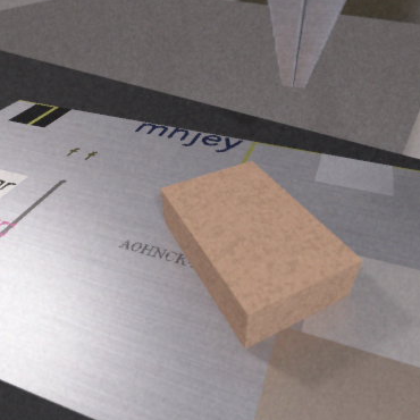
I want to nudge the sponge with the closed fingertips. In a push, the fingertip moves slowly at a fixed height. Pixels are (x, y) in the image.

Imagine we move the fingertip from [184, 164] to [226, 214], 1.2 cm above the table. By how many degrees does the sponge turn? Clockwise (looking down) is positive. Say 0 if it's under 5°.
0
